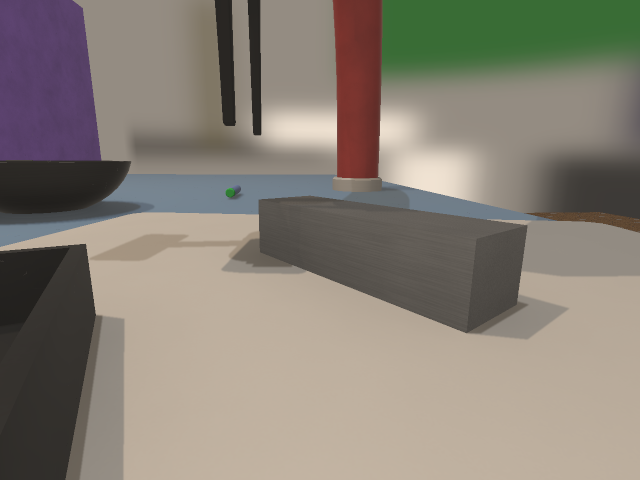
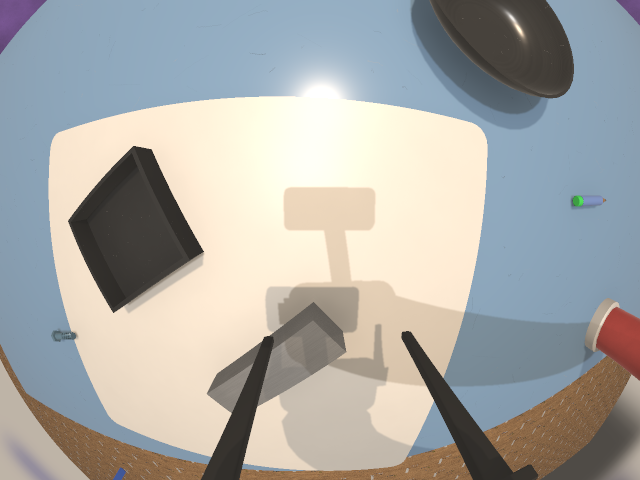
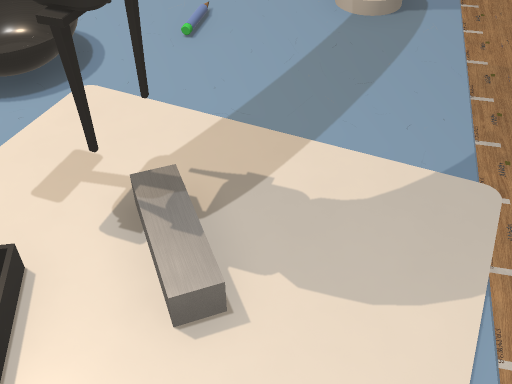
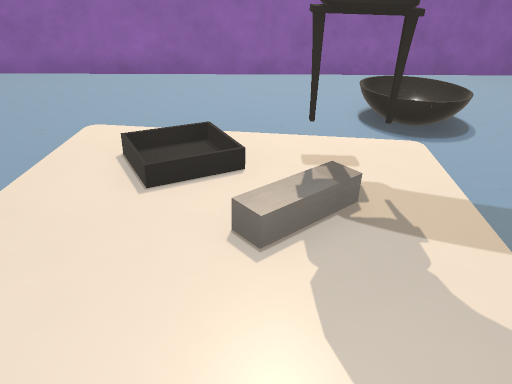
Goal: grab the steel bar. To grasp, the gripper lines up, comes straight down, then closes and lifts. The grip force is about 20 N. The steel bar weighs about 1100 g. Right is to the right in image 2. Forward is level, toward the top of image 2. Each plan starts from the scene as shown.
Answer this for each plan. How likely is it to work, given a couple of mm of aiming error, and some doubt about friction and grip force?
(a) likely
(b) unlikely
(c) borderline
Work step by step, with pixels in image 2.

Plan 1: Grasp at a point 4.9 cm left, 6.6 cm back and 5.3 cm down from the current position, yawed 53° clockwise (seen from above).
Open fingertips: (243, 340) and (300, 391)
Their height above the table: 1.6 cm
Way in: clear.
The fingers overlap it by 1.5 cm from their tips.
Width at the pads: 3.6 cm
Once gripped, the pads press on it head-on.
Weight: about 1100 g
Center of mass: (271, 367), 0.1 cm horizontally from the middle of where it's gripped
The pads can hold that.
Answer: a

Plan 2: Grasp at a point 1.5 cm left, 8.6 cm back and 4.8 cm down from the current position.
Open fingertips: (273, 388) and (355, 388)
Their height above the table: 2.1 cm
Way in: a finger hits the steel bar at (267, 397).
Answer: b

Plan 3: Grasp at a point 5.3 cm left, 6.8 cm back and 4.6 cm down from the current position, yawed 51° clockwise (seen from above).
Open fingertips: (236, 347) and (296, 397)
Their height above the table: 2.3 cm
Way in: clear.
The fingers overlap it by 0.8 cm from their tips.
Width at the pads: 3.7 cm
Once gripped, the pads press on it head-on.
Weight: about 1100 g
Center of mass: (271, 367), 0.4 cm horizontally from the middle of where it's gripped
The pads can hold that.
Answer: a

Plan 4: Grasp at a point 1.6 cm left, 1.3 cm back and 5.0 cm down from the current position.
Open fingertips: (263, 317) and (358, 316)
Their height above the table: 1.9 cm
Way in: clear.
The fingers overlap it by 1.2 cm from their tips.
They meet a corner or a slope.
That's too steep for friction to hold.
Answer: b

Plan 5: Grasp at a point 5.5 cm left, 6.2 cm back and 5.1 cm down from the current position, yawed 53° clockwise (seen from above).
Open fingertips: (235, 336) and (293, 389)
Their height above the table: 1.8 cm
Way in: clear.
The fingers overlap it by 1.3 cm from their tips.
Width at the pads: 3.6 cm
Once gripped, the pads press on it head-on.
Weight: about 1100 g
Center of mass: (271, 367), 0.2 cm horizontally from the middle of where it's gripped
The pads can hold that.
Answer: a

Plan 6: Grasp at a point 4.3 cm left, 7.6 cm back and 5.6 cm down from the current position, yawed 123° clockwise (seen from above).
Open fingertips: (264, 396) and (301, 348)
Their height above the table: 1.3 cm
Way in: a finger hits the steel bar at (301, 357).
Answer: b

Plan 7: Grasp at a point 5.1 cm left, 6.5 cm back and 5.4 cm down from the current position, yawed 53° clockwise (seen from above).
Open fingertips: (241, 338) and (298, 390)
Their height above the table: 1.5 cm
Way in: clear.
The fingers overlap it by 1.6 cm from their tips.
Width at the pads: 3.6 cm
Once gripped, the pads press on it head-on.
Weight: about 1100 g
Center of mass: (271, 367), 0.0 cm horizontally from the middle of where it's gripped
The pads can hold that.
Answer: a

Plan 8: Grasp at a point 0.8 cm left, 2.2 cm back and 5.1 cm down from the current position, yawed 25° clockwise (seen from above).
Open fingertips: (278, 309) and (363, 341)
Their height above the table: 1.8 cm
Way in: clear.
The fingers overlap it by 1.3 cm from their tips.
They meet a corner or a slope.
That's too steep for friction to hold.
Answer: b
